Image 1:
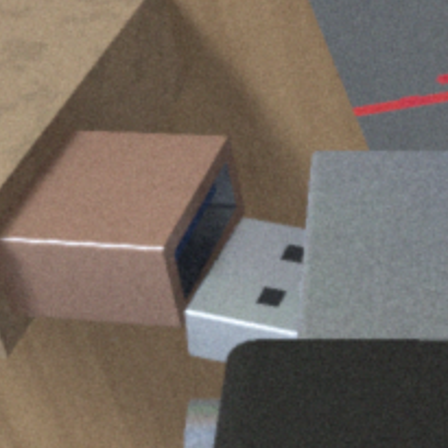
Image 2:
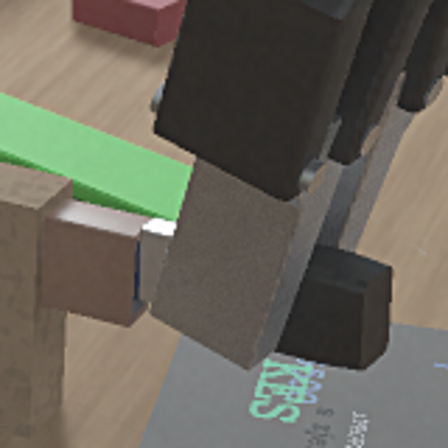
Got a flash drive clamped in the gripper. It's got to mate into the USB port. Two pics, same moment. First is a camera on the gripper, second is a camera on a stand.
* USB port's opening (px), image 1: (206, 229)
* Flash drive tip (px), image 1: (215, 283)
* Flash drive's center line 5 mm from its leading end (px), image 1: (276, 295)
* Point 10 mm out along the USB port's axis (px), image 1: (327, 235)
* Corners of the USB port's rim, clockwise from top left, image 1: (226, 160), (236, 207), (185, 302), (173, 252)
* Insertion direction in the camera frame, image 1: [-0.96, -0.04, 0.26]
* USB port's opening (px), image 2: (141, 273)
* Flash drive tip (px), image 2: (146, 259)
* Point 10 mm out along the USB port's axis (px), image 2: (204, 288)
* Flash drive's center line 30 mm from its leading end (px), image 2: (333, 307)
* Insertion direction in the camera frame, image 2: [-0.83, -0.22, 0.51]
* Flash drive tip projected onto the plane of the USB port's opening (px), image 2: (136, 256)
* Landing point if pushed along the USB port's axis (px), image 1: (195, 282)
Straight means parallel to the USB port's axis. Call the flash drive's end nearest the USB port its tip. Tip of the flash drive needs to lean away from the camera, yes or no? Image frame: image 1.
Yes
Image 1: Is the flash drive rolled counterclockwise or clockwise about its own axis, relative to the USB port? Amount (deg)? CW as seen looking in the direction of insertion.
0°
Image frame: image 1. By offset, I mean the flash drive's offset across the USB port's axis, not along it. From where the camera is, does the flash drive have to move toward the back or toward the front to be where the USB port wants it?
back
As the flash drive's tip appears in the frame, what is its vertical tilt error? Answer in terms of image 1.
Tip tilted up
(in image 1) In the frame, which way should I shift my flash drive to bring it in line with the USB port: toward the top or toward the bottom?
top
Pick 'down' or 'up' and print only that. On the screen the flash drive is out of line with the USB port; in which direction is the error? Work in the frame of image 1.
down
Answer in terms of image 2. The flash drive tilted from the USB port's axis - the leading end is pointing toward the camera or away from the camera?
Away
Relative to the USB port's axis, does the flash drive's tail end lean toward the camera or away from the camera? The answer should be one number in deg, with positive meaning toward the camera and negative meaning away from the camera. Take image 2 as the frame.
7
